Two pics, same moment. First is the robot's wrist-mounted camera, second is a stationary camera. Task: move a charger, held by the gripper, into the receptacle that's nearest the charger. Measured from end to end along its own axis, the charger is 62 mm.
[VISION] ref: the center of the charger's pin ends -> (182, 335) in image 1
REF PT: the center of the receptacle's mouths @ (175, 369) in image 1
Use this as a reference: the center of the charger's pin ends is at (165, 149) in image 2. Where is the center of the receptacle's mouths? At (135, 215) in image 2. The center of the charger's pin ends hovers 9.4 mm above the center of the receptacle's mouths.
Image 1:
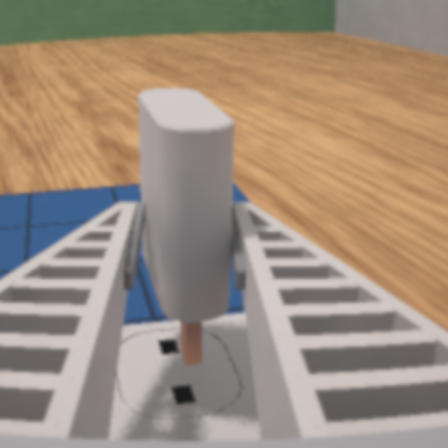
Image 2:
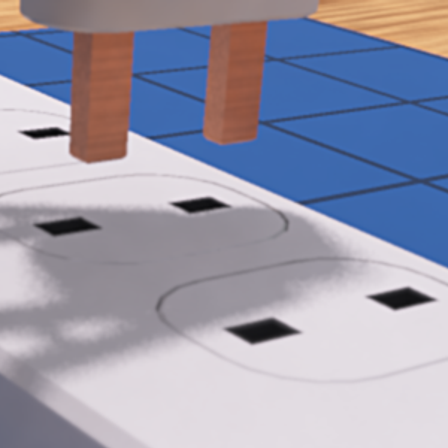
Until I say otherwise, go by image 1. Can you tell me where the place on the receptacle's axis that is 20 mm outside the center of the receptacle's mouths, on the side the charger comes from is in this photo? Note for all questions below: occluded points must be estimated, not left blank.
(175, 307)
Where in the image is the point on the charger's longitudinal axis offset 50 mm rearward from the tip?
(181, 156)
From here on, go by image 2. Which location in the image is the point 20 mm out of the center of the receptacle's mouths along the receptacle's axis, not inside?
(144, 67)
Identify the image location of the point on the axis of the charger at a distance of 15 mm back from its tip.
(173, 34)
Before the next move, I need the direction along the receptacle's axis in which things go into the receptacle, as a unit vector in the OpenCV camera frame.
[-0.08, 0.90, 0.42]
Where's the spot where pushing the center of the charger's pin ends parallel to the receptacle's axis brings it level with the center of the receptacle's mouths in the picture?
(161, 217)
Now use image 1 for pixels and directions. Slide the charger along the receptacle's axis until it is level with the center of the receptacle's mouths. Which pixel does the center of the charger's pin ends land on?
(182, 362)
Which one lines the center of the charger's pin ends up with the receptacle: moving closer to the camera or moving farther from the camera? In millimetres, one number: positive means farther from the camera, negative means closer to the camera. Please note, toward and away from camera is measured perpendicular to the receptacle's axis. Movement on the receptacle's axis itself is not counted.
-2.9
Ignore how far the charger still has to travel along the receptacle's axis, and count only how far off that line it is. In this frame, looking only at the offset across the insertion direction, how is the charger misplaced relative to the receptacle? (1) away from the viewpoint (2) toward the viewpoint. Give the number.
1
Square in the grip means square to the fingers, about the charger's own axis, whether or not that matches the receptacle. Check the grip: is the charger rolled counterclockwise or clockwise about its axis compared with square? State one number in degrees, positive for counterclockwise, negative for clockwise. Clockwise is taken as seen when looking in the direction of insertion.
12
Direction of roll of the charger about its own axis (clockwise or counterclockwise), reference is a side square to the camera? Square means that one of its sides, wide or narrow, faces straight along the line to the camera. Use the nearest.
counterclockwise
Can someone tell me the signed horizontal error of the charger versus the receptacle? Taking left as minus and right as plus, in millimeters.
+1.8 mm
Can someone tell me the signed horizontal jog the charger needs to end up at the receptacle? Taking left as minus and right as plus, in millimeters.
-1.8 mm
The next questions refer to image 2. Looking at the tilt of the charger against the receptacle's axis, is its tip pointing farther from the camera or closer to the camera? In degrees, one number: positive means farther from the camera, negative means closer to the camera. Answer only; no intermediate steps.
0
